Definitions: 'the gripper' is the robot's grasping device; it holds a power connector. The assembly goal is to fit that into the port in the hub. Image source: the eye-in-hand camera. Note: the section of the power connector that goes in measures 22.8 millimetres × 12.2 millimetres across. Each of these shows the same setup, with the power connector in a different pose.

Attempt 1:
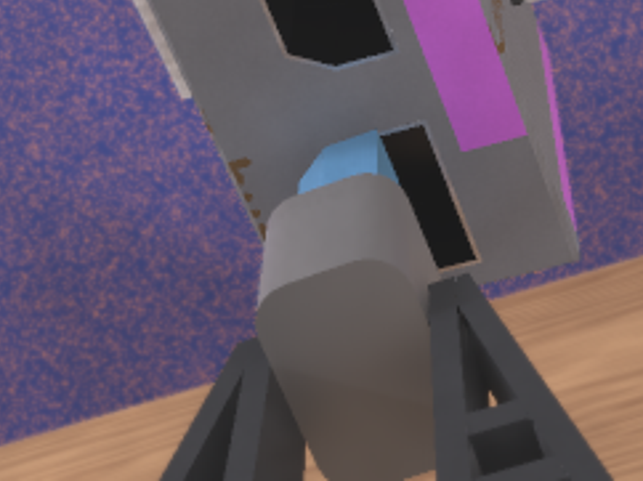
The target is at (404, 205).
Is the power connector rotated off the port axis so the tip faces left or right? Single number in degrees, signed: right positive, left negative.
-1
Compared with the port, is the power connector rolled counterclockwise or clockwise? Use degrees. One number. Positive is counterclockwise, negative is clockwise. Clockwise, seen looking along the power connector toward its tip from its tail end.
2
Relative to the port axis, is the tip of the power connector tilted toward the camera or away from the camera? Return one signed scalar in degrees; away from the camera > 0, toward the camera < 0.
10
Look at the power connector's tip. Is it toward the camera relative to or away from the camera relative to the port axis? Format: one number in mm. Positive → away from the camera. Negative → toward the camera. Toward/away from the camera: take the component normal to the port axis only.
-0.2

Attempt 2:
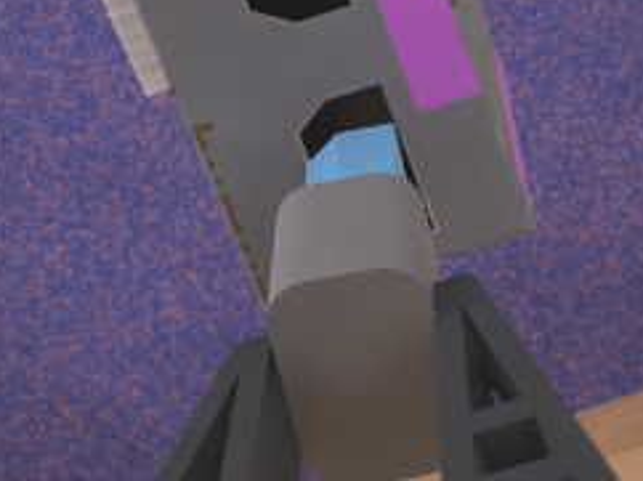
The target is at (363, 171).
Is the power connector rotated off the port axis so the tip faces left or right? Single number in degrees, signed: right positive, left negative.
0
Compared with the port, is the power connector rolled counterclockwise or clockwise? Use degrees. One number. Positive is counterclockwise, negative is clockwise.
-7
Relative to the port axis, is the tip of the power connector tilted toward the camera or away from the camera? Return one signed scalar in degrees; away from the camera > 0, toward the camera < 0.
-2
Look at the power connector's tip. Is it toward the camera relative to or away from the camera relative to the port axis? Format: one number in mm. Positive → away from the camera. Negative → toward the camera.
0.1

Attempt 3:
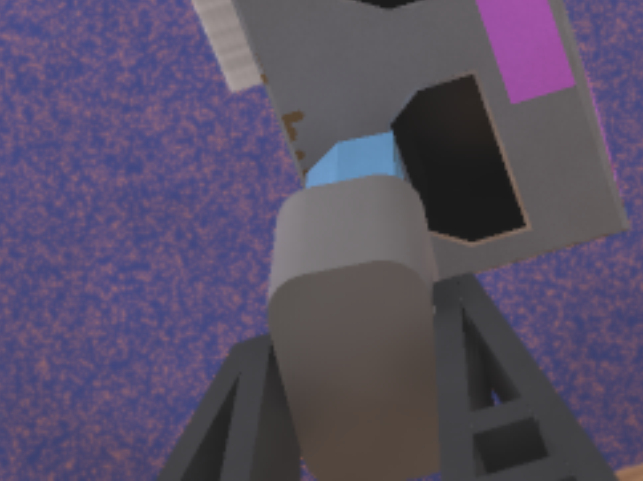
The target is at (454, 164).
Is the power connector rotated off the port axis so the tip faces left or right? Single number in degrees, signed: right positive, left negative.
-2
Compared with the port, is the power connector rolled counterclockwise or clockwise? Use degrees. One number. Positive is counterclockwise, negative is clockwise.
-7
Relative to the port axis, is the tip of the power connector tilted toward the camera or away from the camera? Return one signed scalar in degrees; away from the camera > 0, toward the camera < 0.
-1
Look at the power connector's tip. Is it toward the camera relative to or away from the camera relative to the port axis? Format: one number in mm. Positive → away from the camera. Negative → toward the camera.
4.7
